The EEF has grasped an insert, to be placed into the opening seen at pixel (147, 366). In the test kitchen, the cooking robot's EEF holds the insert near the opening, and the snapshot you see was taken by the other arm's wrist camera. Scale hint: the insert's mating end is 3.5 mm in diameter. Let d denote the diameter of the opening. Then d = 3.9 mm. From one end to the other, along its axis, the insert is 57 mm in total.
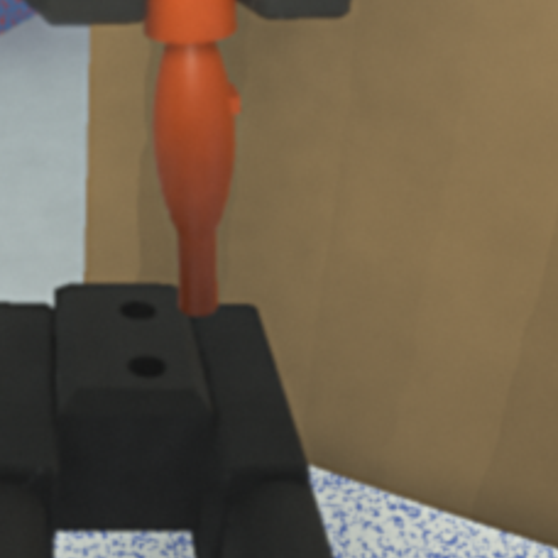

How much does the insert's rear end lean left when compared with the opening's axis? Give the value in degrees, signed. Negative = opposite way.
+6
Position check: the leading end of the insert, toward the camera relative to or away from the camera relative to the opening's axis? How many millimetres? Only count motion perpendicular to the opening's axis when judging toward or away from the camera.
Toward, 0.3 mm
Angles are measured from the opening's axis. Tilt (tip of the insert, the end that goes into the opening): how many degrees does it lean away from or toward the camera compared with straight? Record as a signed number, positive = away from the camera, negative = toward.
2°
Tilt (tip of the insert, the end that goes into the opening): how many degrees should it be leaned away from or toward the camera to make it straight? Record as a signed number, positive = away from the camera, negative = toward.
-2°
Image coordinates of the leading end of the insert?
(198,306)
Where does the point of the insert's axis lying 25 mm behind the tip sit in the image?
(190,47)
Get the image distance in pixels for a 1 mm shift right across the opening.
10.5
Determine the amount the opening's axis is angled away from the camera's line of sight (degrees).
58 degrees
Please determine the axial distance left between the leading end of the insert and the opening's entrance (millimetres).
7.1 mm
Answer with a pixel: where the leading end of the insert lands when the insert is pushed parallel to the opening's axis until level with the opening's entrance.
(191,371)
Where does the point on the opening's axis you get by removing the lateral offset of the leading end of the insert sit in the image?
(152,301)
